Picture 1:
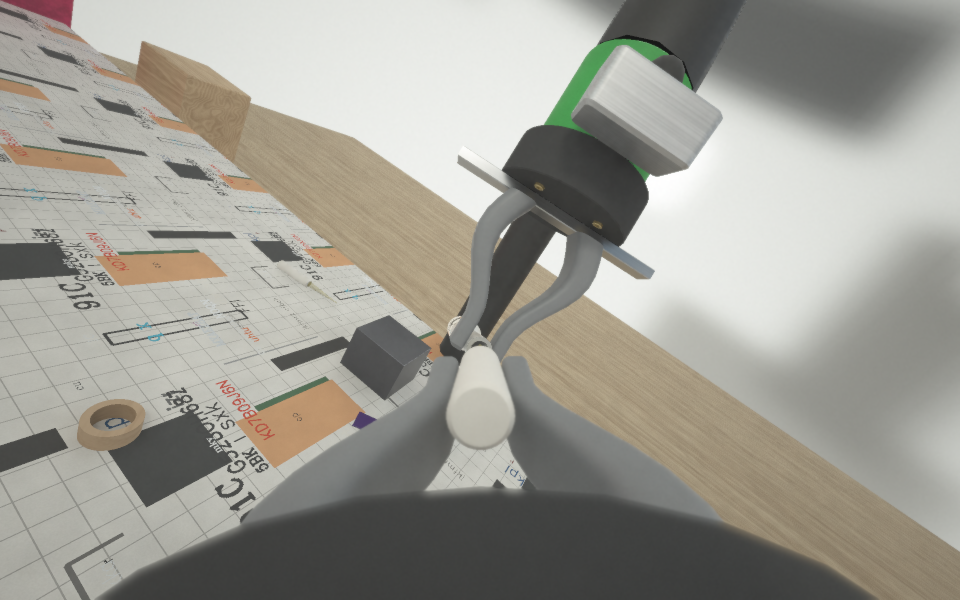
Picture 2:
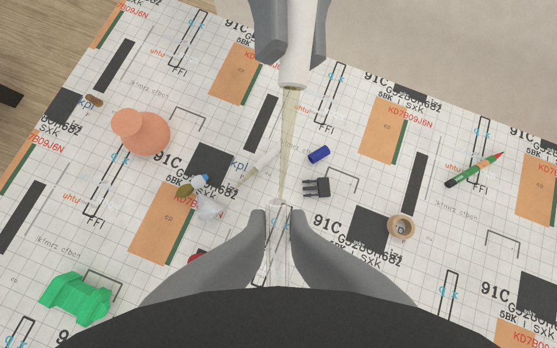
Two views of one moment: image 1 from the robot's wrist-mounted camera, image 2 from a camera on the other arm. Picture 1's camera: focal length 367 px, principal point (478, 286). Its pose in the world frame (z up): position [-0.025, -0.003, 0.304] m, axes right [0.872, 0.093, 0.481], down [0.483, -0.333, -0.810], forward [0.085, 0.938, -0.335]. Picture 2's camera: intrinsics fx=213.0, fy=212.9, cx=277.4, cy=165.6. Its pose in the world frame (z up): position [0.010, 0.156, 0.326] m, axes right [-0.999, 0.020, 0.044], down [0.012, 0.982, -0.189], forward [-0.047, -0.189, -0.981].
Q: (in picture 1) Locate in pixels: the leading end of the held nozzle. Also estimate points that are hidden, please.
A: (480, 345)
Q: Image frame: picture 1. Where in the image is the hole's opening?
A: (479, 349)
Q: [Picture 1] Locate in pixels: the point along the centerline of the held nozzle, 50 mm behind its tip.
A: (480, 364)
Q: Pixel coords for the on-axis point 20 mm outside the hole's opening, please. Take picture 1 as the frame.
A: (485, 356)
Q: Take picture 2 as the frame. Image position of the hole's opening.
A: (277, 201)
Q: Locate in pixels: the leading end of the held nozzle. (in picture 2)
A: (280, 199)
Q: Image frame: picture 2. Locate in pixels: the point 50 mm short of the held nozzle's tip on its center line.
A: (291, 91)
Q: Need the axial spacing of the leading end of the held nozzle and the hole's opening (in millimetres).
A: 2.0 mm
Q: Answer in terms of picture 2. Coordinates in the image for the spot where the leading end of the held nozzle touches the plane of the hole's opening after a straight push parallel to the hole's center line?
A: (280, 203)
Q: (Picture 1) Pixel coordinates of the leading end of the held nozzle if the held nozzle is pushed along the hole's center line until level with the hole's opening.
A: (479, 345)
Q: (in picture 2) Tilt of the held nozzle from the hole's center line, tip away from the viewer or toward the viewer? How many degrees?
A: toward, 4°
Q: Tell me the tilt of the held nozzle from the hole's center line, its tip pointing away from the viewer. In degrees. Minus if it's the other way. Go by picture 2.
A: -4
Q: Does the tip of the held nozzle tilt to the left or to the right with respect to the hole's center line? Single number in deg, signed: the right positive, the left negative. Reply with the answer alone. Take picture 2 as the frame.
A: -6
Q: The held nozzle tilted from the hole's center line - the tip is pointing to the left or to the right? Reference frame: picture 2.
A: left
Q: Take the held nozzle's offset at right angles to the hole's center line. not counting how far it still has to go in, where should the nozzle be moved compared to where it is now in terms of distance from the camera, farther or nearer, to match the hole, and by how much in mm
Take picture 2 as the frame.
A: farther, 1.9 mm
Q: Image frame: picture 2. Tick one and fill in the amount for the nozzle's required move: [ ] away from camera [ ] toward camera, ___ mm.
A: Away from camera, 1.9 mm
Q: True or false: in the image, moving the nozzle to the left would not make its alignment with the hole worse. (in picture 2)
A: True
